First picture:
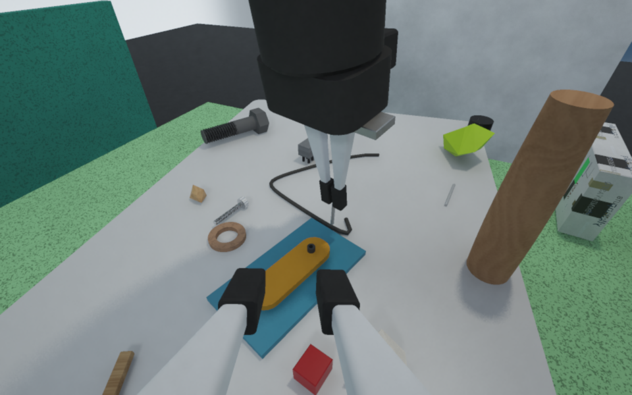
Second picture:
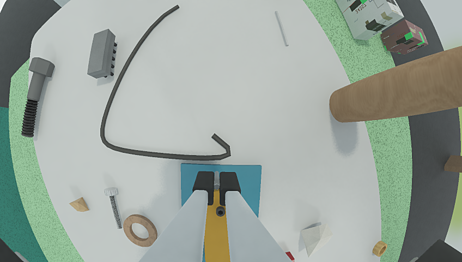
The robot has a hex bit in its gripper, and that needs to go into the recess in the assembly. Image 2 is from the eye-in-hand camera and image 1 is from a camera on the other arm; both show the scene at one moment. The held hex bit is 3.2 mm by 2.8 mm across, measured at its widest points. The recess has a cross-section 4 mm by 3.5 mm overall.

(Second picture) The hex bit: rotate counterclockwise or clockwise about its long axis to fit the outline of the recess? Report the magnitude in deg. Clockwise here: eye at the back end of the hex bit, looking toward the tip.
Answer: Can't tell exactly from this view: probably between 32.0° clockwise and 30.0° counterclockwise. A closer look or another angle would help.

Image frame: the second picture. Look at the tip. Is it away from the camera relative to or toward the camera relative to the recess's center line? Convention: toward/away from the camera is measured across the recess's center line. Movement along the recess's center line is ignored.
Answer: Toward

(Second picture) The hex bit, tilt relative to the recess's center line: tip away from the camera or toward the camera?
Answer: Away

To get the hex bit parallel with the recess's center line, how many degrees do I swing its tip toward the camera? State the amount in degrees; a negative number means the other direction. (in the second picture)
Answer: +3.0

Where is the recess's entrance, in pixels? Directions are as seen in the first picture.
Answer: [311, 246]

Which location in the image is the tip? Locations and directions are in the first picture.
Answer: [332, 223]

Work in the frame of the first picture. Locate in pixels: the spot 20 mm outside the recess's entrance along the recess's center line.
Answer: [310, 229]

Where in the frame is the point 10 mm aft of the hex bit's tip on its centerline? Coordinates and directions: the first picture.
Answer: [332, 215]

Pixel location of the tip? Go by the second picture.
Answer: [216, 173]

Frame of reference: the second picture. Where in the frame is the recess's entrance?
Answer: [220, 212]

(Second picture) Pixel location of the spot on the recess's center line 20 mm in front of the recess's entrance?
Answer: [221, 225]

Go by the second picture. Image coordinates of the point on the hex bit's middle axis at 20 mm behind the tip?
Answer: [216, 178]

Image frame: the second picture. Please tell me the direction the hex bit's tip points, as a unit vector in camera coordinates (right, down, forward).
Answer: [-0.08, 0.08, 0.99]

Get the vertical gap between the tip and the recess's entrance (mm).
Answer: 1.1

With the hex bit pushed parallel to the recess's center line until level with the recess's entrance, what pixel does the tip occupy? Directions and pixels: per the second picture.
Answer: [216, 172]

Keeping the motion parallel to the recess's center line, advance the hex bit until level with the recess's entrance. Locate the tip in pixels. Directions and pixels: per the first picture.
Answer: [332, 224]
